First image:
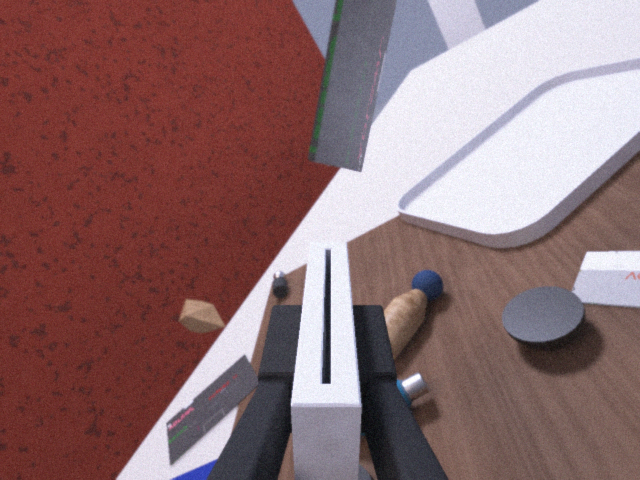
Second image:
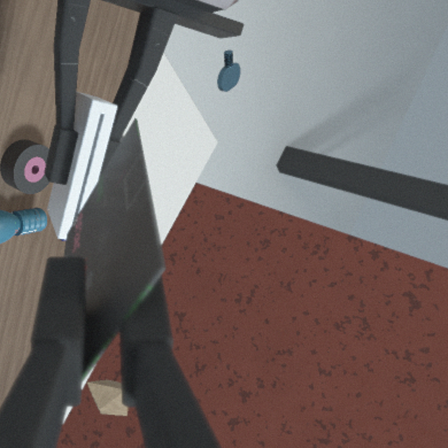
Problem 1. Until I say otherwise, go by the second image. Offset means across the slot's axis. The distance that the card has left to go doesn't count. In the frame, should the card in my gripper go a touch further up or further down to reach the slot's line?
down
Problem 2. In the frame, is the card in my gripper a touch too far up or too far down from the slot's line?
up
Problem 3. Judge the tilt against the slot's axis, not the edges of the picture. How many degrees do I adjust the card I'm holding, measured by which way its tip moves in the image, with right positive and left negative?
-13.8°
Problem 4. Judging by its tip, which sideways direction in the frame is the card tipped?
Right
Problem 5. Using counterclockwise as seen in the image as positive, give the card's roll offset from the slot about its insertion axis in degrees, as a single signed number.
-11.9
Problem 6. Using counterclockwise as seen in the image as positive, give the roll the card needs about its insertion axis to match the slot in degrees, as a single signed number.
11.9
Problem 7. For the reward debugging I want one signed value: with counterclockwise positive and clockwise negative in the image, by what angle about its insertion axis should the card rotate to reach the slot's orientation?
11.9°
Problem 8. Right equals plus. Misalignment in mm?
-1.5 mm
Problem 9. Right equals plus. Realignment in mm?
1.5 mm
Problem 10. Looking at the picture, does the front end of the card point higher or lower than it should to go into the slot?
higher
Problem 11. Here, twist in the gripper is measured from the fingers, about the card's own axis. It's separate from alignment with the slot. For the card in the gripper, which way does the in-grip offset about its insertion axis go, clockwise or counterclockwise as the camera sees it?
clockwise
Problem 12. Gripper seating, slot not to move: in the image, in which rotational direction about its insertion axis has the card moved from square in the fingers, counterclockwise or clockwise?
Clockwise
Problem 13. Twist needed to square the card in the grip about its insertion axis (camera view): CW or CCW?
CCW
